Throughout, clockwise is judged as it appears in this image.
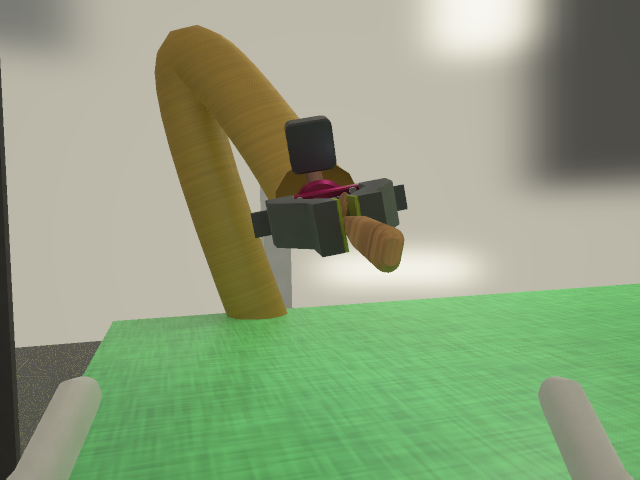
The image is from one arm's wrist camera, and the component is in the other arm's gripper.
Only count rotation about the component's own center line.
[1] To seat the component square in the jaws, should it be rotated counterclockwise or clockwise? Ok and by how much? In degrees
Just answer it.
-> counterclockwise, 21°

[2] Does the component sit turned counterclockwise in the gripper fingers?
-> no

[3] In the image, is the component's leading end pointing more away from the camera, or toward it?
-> toward
